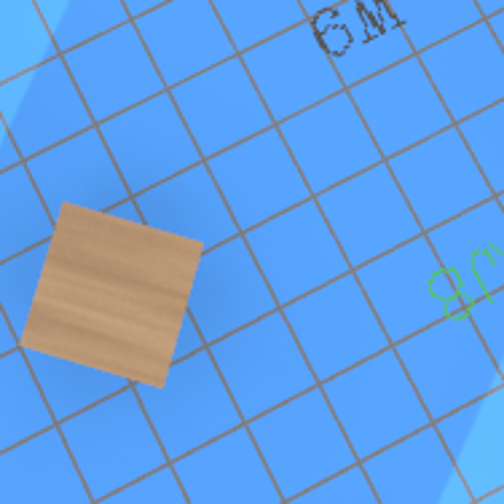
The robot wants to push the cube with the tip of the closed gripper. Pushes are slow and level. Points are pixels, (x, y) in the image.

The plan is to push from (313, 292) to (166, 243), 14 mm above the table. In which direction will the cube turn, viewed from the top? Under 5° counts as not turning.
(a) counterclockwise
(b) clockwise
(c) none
a

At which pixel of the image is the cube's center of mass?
(114, 291)

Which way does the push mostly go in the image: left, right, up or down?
left
